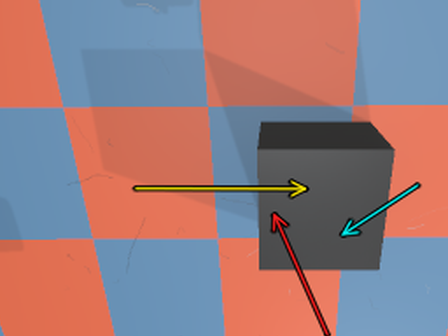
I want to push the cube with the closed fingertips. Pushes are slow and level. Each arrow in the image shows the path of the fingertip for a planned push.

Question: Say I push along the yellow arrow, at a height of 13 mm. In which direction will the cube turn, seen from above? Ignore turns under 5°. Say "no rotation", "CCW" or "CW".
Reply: no rotation
